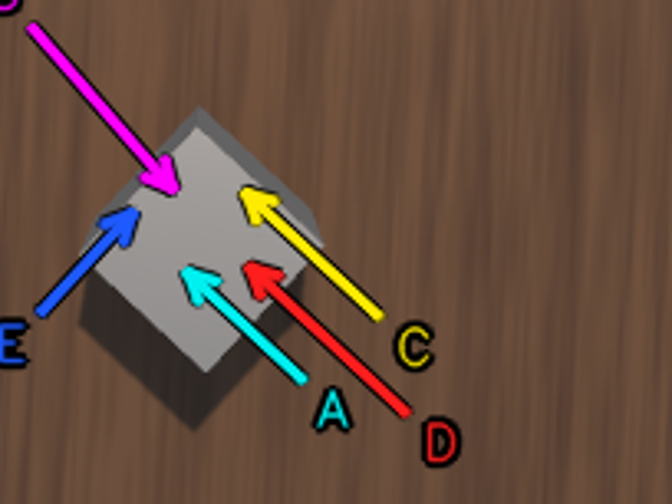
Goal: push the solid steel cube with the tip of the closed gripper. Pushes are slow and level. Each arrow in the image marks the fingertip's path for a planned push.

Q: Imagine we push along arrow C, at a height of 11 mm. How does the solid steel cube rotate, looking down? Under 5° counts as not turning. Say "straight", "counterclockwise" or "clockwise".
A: counterclockwise
